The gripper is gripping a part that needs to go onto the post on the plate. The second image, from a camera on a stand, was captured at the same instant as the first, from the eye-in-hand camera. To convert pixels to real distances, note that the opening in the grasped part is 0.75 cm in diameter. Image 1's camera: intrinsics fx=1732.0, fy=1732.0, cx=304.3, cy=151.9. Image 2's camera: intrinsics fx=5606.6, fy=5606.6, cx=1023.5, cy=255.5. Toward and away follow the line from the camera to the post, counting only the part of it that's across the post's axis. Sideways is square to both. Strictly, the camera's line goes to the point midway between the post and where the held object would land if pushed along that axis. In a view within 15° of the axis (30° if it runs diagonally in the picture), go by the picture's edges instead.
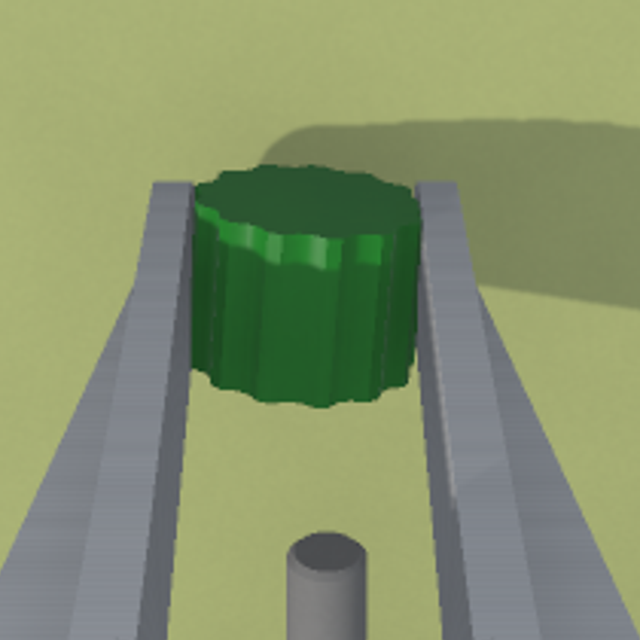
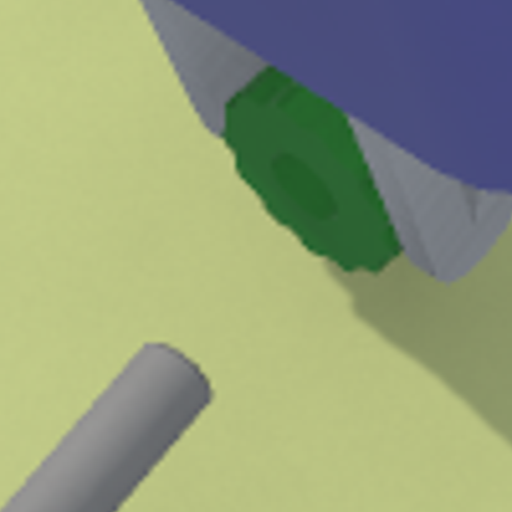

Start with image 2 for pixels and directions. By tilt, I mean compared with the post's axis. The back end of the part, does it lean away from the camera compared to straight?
Yes
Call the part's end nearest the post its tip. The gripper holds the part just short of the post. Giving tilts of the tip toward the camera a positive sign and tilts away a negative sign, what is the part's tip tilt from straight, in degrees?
+4.5°
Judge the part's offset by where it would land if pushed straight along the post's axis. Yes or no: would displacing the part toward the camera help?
Yes
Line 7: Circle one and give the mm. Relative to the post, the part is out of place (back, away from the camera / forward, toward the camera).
Back, away from the camera, 1.1 mm
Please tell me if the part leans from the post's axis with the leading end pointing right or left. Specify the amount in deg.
Left, 6.1°
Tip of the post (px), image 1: [327, 551]
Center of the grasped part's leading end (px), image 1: [299, 358]
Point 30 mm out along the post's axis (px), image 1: [329, 244]
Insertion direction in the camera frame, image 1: [0.00, 0.92, 0.39]
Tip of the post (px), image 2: [182, 366]
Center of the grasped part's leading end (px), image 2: [304, 186]
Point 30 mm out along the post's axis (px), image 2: [405, 108]
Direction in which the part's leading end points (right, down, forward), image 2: [-0.62, 0.63, -0.47]
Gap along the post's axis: 19.2 mm
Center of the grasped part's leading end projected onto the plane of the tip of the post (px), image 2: [160, 352]
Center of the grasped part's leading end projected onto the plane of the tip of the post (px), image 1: [299, 549]
